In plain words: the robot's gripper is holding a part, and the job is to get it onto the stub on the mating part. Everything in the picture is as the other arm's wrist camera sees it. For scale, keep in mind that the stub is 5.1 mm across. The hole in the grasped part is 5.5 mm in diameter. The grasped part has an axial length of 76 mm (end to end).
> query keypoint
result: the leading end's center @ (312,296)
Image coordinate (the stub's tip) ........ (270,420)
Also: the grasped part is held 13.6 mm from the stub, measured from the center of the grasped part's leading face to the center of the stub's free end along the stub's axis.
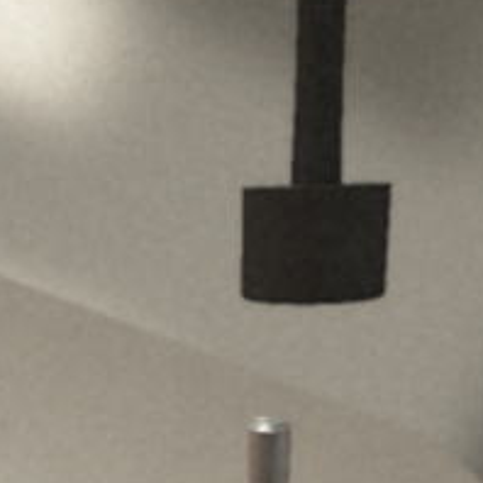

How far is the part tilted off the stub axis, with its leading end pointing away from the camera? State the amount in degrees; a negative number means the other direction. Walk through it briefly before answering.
If it were straight, the part would be seen about 83° from end-on
It's seen about 83° from end-on
Its tail end leans 83 - 83 = 0°
So: 0

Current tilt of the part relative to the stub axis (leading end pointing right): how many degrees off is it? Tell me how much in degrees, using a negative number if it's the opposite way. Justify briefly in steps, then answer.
Leading end at (312,296)
20 mm back along its center line: (318,98)
If it were straight, that would be at (322,98)
The difference has a component of 4.4 px left
At about 9.68 px/mm, that's 4.4 / 9.68 = 0.5 mm
Its tail end leans asin(0.5 / 20) = 1° that way, so its leading end points right
So: 1

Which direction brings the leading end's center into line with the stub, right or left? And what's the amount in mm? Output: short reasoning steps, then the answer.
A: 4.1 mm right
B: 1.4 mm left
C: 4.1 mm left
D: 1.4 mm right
Leading end at (312,296), stub at (270,420)
Gap along the axis ≈ 13.6 mm
Pushed straight on, it lands at (306,415)
Its miss has a component of 35.3 px right
Scale that way ≈ 8.61 px/mm
Offset = 35.3 / 8.61 = 4.1 mm
So: C

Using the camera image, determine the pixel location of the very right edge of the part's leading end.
(385,295)

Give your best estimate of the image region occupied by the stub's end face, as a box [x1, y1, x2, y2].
[255, 416, 285, 423]

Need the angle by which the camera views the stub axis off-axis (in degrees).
76
